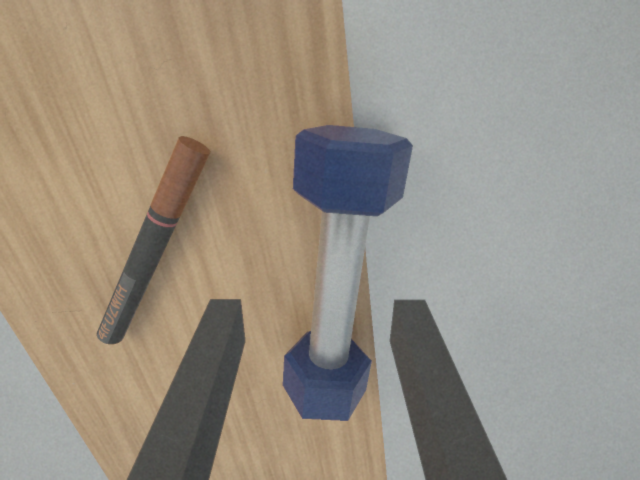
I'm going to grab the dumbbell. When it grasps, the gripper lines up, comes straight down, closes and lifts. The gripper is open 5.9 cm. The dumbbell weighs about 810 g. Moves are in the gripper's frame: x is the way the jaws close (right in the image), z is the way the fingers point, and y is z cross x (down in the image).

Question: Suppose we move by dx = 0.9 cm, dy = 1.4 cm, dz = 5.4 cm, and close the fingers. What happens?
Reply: It's held firmly, and lifts cleanly.
